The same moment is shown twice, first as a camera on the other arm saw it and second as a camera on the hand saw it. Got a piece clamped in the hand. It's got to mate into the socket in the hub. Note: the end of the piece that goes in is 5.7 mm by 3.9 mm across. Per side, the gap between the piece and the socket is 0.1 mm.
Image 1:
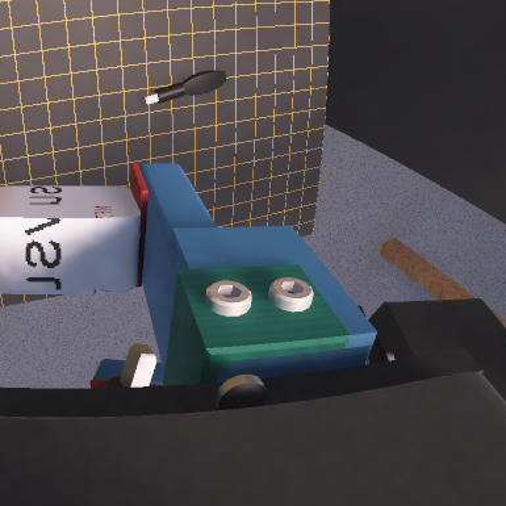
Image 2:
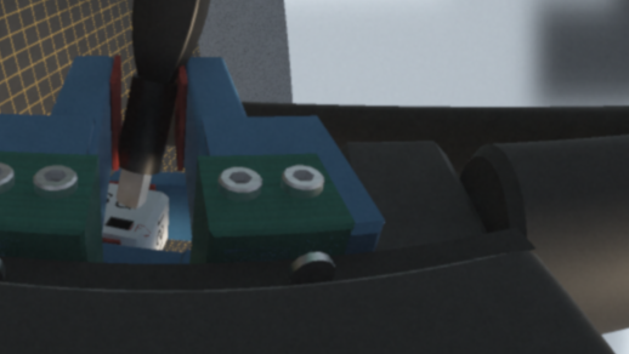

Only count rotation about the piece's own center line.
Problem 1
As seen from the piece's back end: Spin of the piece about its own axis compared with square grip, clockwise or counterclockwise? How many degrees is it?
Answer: clockwise, 27°
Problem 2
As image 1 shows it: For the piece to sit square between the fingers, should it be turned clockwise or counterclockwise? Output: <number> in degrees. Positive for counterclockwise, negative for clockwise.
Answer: -27
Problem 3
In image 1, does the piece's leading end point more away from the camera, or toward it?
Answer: toward
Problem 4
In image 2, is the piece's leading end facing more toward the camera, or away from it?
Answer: away
